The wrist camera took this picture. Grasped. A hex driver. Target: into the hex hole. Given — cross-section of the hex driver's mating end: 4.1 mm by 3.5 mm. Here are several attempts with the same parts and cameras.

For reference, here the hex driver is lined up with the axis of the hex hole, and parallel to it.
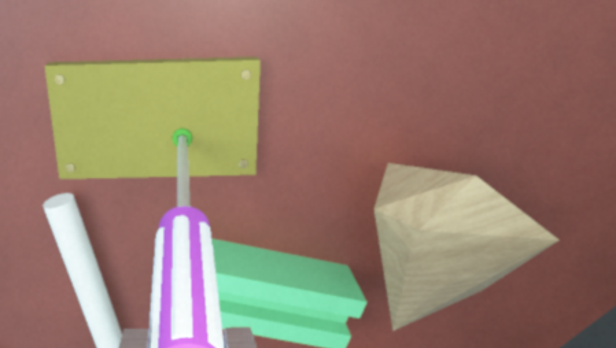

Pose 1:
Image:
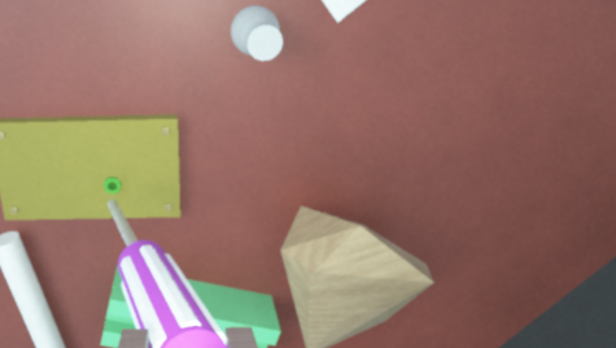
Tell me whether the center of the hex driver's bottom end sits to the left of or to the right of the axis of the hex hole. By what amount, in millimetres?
1.8 mm right

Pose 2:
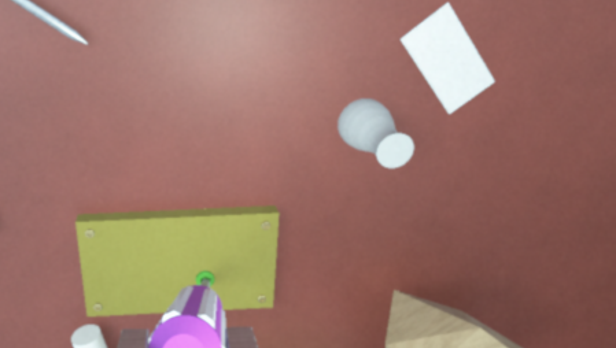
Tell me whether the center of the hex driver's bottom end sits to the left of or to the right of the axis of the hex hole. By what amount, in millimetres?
0.0 mm
